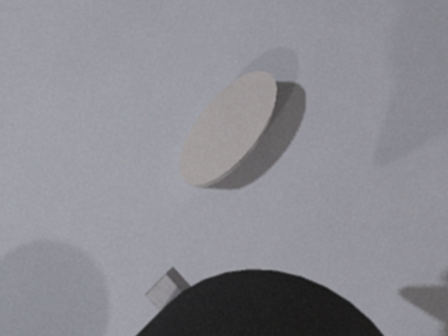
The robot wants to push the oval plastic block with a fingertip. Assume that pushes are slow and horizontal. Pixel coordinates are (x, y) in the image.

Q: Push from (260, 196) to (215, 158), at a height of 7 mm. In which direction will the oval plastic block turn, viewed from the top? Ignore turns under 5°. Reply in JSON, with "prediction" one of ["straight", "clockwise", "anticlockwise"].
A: {"prediction": "clockwise"}
